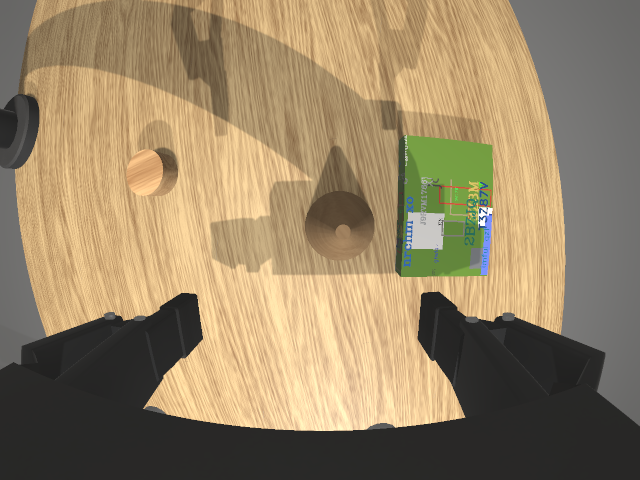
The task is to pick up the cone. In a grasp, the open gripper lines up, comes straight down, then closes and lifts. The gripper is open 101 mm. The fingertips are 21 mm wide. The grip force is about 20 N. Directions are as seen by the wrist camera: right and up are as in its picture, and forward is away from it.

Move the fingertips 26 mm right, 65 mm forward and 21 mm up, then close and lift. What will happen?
A finger catches its edge, and pushes it aside.

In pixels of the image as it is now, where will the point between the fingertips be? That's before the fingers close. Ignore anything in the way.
(351, 263)
